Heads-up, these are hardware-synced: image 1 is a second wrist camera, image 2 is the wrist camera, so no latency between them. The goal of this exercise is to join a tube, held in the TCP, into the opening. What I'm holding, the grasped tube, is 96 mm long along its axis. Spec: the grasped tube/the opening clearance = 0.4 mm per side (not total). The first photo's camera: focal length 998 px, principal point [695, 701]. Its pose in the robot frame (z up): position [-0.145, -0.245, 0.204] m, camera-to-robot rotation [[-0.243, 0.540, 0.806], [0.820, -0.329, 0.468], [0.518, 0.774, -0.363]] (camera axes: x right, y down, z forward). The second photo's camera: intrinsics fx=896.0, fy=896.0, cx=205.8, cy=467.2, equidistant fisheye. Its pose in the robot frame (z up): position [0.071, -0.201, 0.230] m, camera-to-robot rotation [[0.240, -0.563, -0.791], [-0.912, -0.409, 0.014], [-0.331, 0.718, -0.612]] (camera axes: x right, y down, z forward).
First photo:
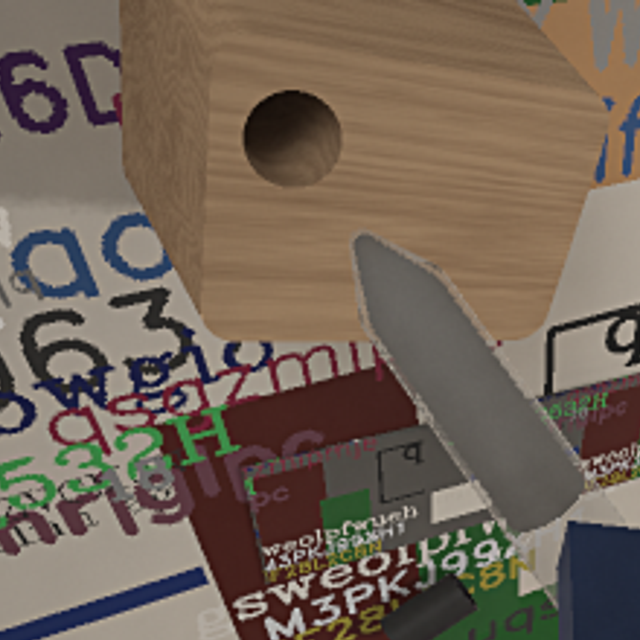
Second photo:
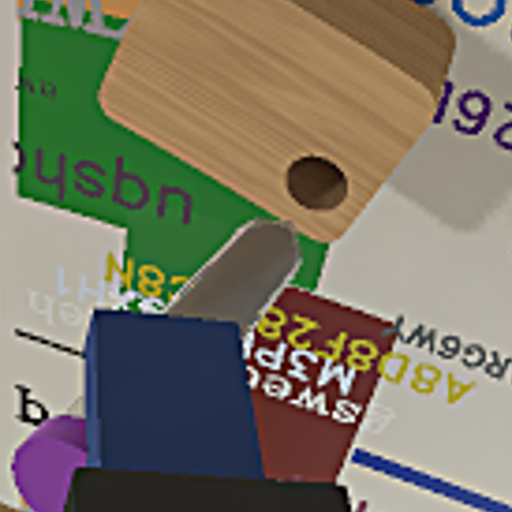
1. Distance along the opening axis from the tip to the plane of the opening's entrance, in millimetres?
24 mm
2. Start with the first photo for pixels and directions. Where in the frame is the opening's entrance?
[293, 141]
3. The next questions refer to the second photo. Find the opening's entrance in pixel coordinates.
[316, 184]
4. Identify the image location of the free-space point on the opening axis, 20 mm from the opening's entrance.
[295, 226]
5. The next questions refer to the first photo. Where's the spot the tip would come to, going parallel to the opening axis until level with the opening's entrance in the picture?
[302, 149]
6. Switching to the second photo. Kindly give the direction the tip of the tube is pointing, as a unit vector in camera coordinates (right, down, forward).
[0.39, -0.59, 0.71]
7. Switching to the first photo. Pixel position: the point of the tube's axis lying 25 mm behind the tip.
[445, 358]
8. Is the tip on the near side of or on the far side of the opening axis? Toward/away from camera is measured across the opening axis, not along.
far side
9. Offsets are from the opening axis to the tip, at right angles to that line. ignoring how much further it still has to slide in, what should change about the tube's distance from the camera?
make it closer
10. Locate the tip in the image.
[360, 239]
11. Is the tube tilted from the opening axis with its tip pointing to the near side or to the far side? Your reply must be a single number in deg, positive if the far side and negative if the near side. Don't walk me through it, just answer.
-10
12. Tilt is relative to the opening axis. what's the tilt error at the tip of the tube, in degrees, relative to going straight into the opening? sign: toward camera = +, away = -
+10°
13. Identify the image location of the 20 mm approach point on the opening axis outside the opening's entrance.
[342, 215]
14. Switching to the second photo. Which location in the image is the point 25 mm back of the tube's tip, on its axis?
[247, 274]
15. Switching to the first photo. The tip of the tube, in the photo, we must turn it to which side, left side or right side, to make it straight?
right
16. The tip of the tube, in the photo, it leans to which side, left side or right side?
left
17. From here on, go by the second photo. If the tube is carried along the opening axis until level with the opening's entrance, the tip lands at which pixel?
[313, 177]
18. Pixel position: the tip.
[287, 228]
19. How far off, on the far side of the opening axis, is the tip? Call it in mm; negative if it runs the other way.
-1
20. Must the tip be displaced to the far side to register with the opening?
yes
